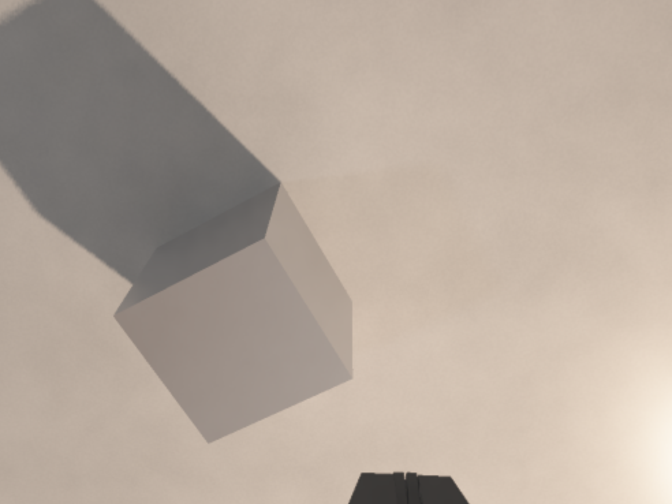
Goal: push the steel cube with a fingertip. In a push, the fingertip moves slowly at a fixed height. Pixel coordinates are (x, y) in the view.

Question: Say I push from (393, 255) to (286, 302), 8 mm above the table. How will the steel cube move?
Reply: It slides, and turns clockwise by about 30° (seen from above).
